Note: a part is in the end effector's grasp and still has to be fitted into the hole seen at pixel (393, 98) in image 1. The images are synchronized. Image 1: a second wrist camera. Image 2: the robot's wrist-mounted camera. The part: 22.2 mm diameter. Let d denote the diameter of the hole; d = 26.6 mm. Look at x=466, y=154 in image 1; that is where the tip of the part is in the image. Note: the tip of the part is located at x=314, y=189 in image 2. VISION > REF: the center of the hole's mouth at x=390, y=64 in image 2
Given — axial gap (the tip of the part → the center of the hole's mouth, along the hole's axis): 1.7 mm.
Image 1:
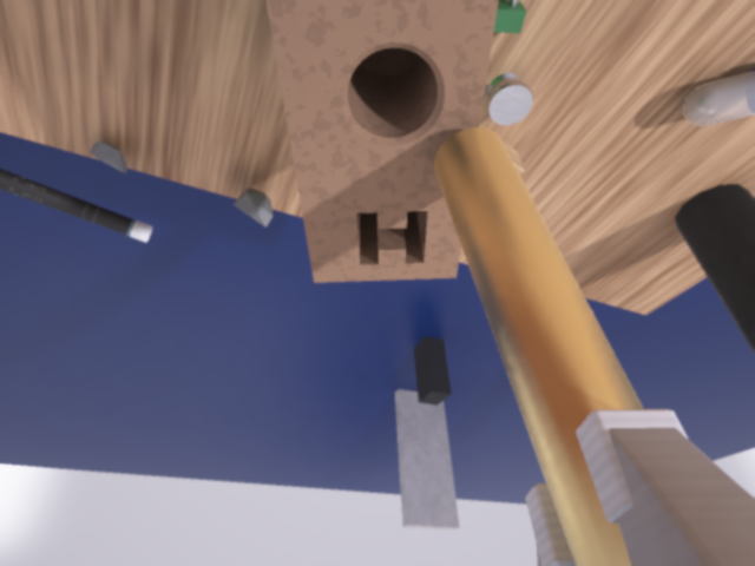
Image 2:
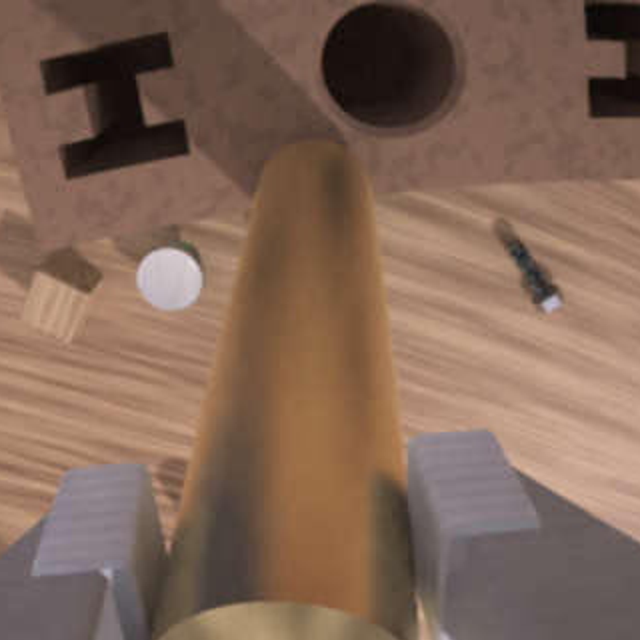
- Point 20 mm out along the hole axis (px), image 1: x=397, y=131
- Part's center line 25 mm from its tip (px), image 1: x=490, y=209
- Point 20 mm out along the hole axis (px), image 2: x=413, y=69
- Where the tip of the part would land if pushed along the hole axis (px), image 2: x=314, y=187
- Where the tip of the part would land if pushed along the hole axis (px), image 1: x=465, y=151

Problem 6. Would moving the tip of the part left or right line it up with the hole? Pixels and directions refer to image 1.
Left

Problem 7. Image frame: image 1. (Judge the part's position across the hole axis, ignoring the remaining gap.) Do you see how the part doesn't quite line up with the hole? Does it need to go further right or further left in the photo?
It needs to go further left.

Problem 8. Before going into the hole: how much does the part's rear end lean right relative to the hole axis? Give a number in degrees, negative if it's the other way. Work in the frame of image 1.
4.7

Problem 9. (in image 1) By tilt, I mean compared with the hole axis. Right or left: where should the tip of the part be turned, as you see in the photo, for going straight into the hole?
right

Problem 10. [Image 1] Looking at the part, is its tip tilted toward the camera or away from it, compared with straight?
toward

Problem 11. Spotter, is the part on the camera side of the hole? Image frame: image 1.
No

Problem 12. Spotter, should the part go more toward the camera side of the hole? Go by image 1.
Yes

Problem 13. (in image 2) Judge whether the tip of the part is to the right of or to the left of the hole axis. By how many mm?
14.4 mm left
